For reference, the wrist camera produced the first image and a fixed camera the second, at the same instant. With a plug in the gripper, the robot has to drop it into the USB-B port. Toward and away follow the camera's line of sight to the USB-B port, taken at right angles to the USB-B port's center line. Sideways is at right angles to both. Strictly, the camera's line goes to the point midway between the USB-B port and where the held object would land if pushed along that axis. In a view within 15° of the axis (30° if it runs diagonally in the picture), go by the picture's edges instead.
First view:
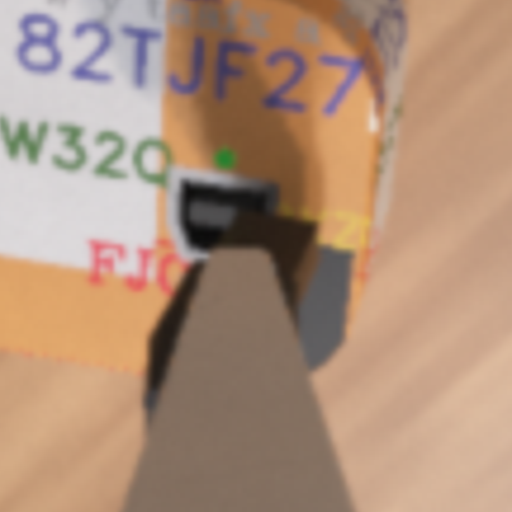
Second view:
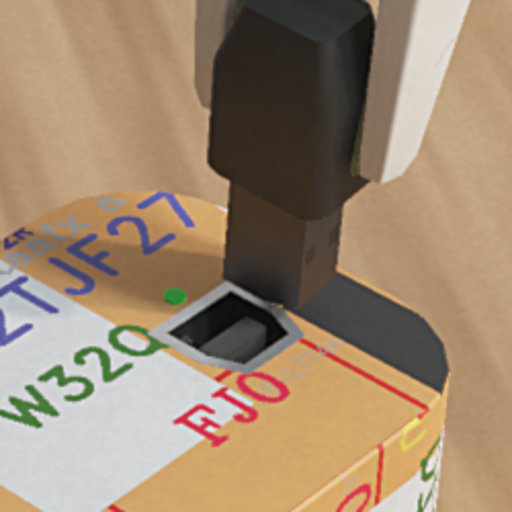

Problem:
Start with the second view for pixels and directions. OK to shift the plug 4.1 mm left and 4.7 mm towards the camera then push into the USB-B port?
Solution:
Not yet. Tilt the plug's rear end 5 deg away from the camera, pivoting on its tip. Twist it 4 deg clockwise, as seen from its rear end. Then make that move, and slide it straight in.
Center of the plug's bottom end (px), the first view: (279, 246)
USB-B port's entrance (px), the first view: (221, 220)
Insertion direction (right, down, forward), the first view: [0.21, -0.43, 0.88]
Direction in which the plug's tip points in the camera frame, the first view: [0.27, -0.49, 0.83]
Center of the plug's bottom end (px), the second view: (283, 276)
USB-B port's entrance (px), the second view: (232, 330)
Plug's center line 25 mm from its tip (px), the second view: (304, 46)
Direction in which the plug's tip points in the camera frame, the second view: [-0.08, 0.72, 0.69]
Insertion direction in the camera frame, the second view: [-0.05, 0.79, 0.62]
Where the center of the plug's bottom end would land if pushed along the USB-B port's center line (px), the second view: (281, 300)
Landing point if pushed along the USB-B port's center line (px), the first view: (284, 233)
